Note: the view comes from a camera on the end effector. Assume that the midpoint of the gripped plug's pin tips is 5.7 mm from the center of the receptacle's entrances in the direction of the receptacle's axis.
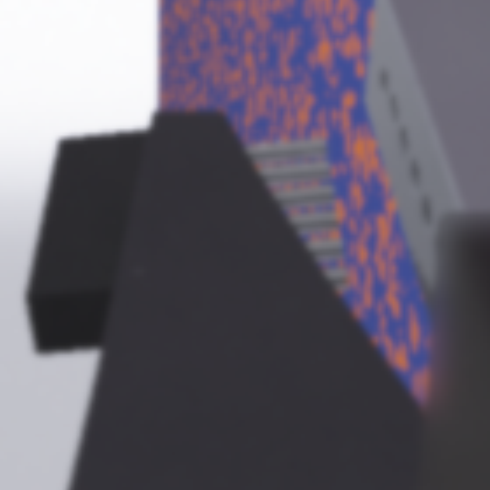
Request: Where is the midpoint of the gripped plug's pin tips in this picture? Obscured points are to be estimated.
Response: [336, 207]
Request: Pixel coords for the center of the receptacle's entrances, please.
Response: [408, 159]
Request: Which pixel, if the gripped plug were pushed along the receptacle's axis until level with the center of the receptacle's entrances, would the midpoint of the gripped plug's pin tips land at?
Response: [395, 207]
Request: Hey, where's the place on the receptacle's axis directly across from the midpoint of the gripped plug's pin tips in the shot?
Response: [347, 159]
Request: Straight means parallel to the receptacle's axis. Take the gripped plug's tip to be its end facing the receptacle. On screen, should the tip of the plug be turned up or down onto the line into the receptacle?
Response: down
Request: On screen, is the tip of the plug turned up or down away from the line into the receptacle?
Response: up
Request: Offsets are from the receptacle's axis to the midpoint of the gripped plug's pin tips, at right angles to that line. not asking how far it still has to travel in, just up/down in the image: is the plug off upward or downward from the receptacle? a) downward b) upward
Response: a
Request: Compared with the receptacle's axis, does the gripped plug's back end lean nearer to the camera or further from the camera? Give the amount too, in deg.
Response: 9 degrees further
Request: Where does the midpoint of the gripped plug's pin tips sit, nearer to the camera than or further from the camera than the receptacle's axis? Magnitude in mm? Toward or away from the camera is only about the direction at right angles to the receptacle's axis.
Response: 6.7 mm further
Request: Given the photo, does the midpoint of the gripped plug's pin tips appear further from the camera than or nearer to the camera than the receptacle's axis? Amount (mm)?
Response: 6.7 mm further
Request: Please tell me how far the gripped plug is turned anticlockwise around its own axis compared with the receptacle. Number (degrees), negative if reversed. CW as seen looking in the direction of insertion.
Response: 10
